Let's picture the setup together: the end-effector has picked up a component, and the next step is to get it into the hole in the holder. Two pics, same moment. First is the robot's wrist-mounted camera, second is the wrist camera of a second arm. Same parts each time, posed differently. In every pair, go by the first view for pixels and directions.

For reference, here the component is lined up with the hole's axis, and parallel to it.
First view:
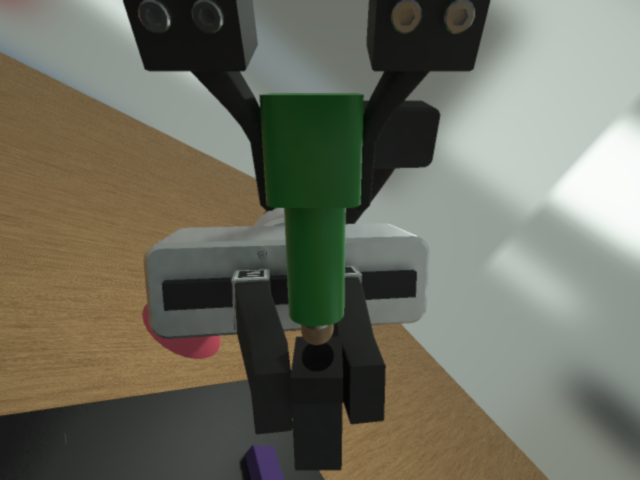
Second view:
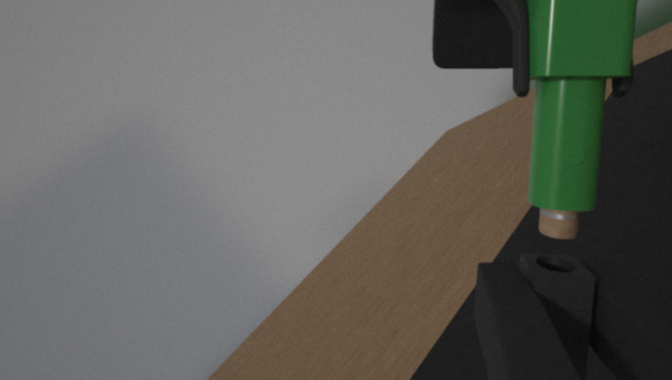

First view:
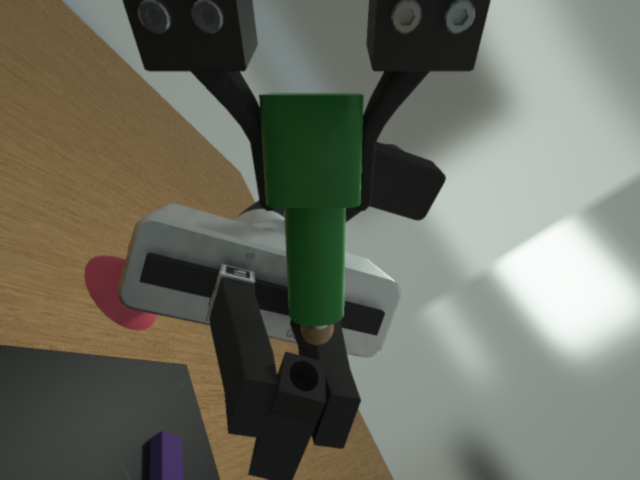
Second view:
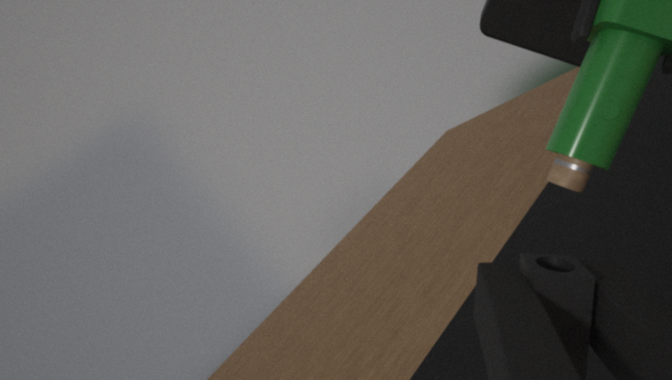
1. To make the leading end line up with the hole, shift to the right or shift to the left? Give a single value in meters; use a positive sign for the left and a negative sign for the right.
-0.0010
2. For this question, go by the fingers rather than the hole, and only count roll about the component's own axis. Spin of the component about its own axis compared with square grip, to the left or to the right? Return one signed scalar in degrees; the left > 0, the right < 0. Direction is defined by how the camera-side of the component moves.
0.3
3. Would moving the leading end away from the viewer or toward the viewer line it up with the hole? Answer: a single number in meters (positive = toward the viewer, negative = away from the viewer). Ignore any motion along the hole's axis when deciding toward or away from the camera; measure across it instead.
-0.0053
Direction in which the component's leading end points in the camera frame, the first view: [0.00, 0.93, 0.38]

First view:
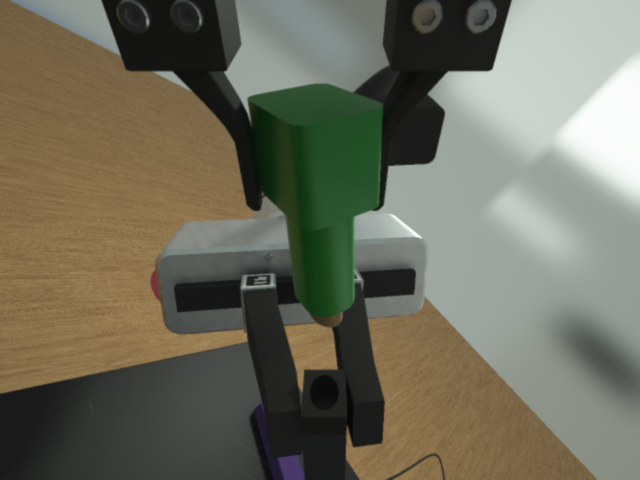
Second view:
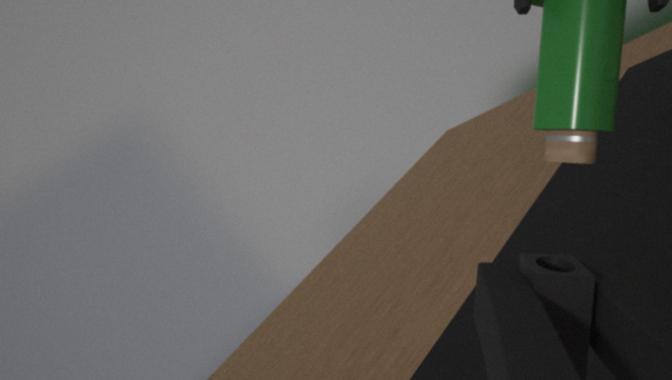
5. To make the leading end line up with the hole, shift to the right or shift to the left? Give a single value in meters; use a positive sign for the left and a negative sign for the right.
0.0005
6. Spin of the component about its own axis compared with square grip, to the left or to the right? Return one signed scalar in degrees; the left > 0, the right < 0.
-31.9
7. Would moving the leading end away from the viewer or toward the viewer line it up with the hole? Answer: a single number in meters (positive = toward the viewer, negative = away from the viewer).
0.0060
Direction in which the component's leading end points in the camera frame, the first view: [0.04, 0.81, 0.58]

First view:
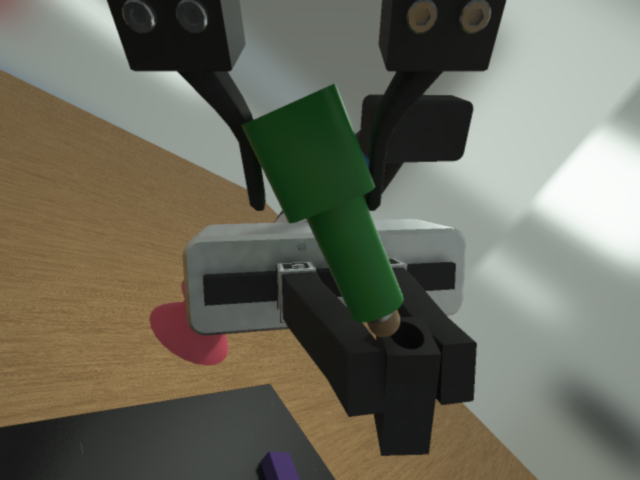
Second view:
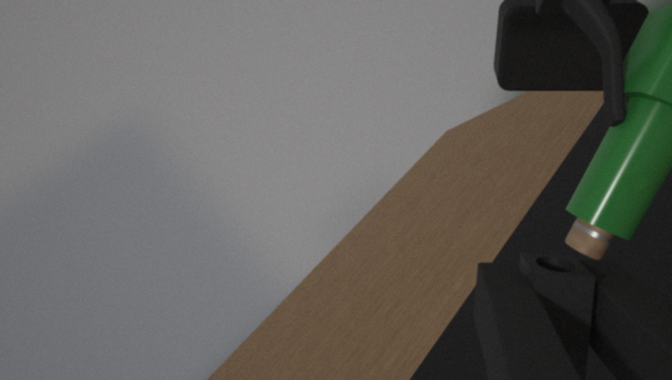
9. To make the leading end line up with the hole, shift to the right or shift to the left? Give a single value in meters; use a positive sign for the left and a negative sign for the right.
-0.0060
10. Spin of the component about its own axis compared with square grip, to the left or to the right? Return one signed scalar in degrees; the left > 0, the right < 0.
-2.3
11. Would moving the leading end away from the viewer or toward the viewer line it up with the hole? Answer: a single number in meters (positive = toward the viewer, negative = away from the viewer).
-0.0015
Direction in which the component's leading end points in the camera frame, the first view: [0.38, 0.86, 0.34]

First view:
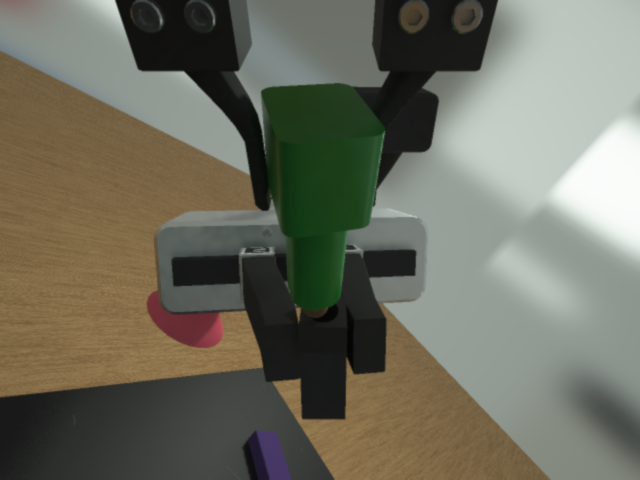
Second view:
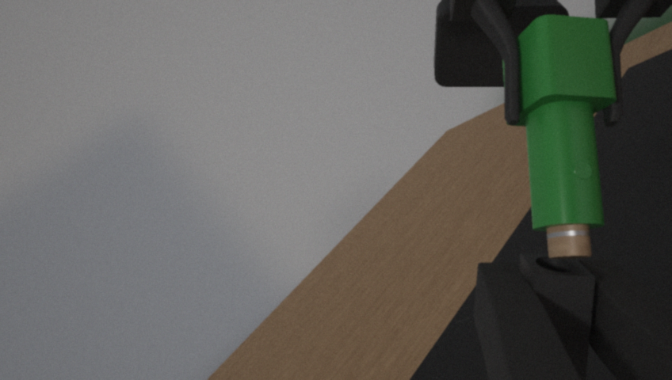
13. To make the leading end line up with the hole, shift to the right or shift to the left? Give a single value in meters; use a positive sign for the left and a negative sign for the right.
-0.0030
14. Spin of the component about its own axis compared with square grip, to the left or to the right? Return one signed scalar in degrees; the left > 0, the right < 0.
-15.4
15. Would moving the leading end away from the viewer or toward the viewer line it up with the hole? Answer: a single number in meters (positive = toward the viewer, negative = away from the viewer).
0.0012
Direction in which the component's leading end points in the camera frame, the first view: [-0.05, 0.73, 0.68]
